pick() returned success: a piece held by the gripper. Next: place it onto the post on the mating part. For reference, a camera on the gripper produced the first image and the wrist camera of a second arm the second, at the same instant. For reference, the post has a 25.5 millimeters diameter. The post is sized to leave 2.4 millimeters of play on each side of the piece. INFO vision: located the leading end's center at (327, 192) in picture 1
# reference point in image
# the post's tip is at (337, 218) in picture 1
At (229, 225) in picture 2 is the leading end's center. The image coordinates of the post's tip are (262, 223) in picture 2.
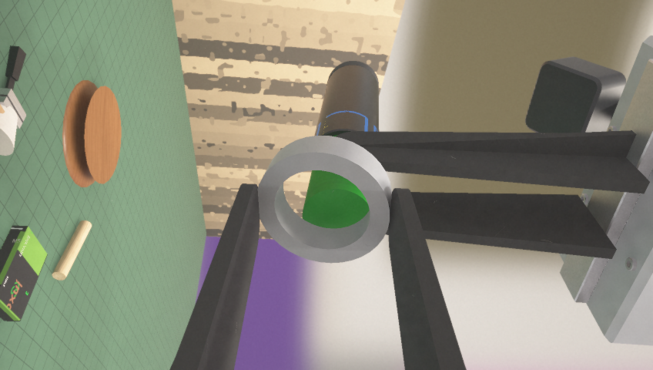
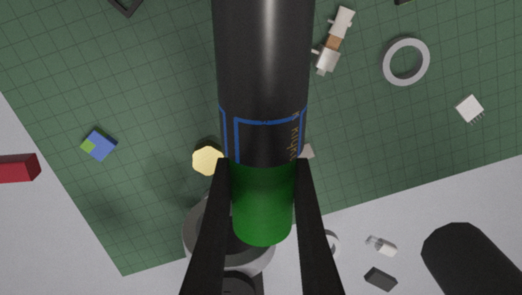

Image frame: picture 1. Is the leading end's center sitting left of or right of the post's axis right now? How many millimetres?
Left, 4.5 mm

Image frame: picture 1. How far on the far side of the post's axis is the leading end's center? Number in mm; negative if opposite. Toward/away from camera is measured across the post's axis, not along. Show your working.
Picture 1: leading end at (327, 192), post at (337, 218)
Picture 2: leading end at (229, 225), post at (262, 223)
Let g be the gap along the axis, d the offset away from picture 1's camera, and s the offset to the right in picture 1
s ≈ -4.5 mm
In picture 1 it looks -8.2 mm out along the axis: 0.61 g + 0.79 d + 0.02 s = -8.2
In picture 2 it looks -14.6 mm across the axis (right is positive): 1.0 d + 0.08 s = -14.6
Solving: g = 5.1 mm, d = -14.2 mm
Final answer: -14.2

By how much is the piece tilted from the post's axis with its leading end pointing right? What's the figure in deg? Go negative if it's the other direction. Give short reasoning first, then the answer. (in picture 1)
Leading end at (327, 192)
10 mm back along its center line: (322, 210)
If it were straight, that would be at (324, 210)
The difference has a component of 2.8 px left
At about 3.19 px/mm, that's 2.8 / 3.19 = 0.9 mm
Its rear end leans asin(0.9 / 10) = 5° that way, so its leading end points right
Final answer: 5
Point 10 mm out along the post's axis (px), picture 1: (335, 236)
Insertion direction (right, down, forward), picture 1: [0.10, -0.54, 0.84]
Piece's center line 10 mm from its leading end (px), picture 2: (230, 239)
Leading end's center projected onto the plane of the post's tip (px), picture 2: (228, 217)
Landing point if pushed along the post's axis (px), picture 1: (329, 183)
